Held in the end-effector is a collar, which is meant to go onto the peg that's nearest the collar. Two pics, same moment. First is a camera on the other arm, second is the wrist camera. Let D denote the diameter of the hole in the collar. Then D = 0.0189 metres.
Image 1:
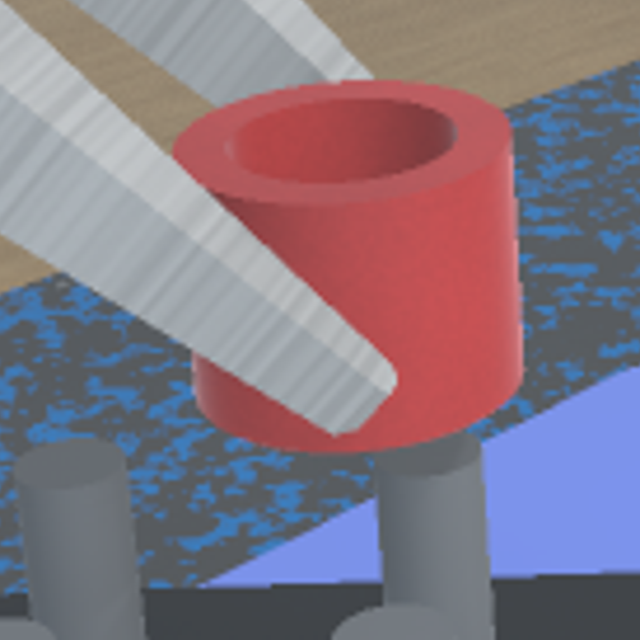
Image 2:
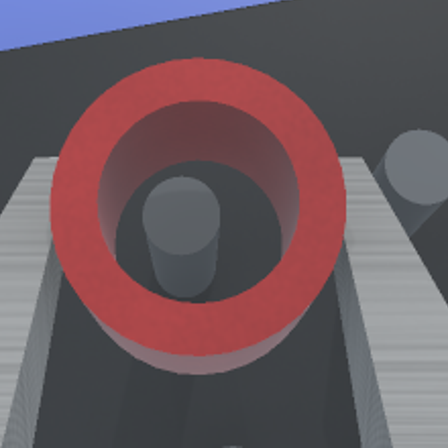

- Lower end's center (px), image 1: (361, 379)
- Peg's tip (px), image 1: (427, 451)
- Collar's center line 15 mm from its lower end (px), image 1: (348, 216)
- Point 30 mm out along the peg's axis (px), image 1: (403, 124)
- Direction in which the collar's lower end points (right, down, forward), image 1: [0.01, 0.93, 0.37]
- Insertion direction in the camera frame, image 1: [0.01, 0.93, 0.37]
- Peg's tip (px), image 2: (181, 215)
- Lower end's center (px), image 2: (198, 242)
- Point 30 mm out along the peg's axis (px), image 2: (176, 147)
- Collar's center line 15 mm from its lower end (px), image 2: (198, 213)
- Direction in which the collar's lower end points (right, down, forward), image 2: [-0.02, 0.45, 0.90]
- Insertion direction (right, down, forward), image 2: [-0.02, 0.44, 0.90]
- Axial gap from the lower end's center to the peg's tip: 7.5 mm
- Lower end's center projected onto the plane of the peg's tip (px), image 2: (198, 254)
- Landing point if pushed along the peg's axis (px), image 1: (367, 459)
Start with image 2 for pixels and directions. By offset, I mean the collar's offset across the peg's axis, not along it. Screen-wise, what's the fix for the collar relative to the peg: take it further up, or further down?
Take it further up on the screen.
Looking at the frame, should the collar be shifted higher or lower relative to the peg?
Higher
